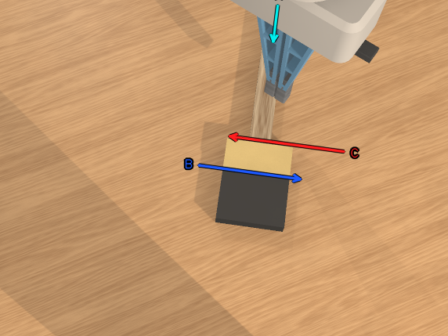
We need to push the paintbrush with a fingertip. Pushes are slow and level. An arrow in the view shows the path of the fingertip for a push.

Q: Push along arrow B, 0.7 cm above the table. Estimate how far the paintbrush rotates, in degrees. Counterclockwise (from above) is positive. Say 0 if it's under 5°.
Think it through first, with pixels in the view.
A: The push goes from (199, 165) to (300, 179).
In the view, it goes mostly right.
The center of mass is at (259, 143).
The push's line passes below the center of mass.
Pushing right, below the center of mass, turns it counterclockwise.
Answer: 36
